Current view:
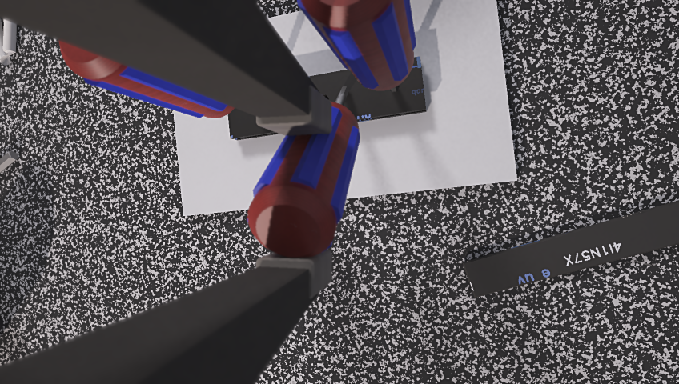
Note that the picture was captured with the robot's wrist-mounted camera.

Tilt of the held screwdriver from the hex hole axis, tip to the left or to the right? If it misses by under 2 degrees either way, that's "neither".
Left
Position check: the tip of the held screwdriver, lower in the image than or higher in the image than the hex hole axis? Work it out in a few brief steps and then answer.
Tip at x=345, y=89, hex hole at x=324, y=99
Gap along the axis ≈ 0.9 mm
Pushed straight in, it lands at x=345, y=90
Its miss has a component of 7.7 px toward the top of the picture
Scale that way ≈ 2.28 px/mm
Offset = 7.7 / 2.28 = 3.4 mm
=> Higher
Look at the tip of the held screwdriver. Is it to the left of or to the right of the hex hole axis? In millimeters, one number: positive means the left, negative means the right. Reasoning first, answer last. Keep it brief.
Tip at x=345, y=89, hex hole at x=324, y=99
Gap along the axis ≈ 0.9 mm
Pushed straight in, it lands at x=345, y=90
Its miss has a component of 21.2 px to the right
Scale that way ≈ 2.22 px/mm
Offset = 21.2 / 2.22 = 9.5 mm
=> -9.5
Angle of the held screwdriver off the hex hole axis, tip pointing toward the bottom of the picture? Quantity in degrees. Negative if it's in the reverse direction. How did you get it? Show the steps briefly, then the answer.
Tip at x=345, y=89
50 mm back along its center line: x=325, y=138
If it were straight, that would be at x=310, y=51
The difference has a component of 82.0 px toward the bottom of the picture
At about 3.09 px/mm, that's 82.0 / 3.09 = 26.5 mm
Its tail end leans asin(26.5 / 50) = 32° that way, so its tip points toward the top of the picture
=> -32
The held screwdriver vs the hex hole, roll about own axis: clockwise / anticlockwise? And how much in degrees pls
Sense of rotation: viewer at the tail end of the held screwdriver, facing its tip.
Hard to tell from this view: somewhere between 29 degrees clockwise and 0 degrees. I'd look again from closer, or from another side.
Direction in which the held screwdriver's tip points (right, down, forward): [0.14, -0.53, 0.84]
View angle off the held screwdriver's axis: 20 degrees
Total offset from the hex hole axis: 10.1 mm
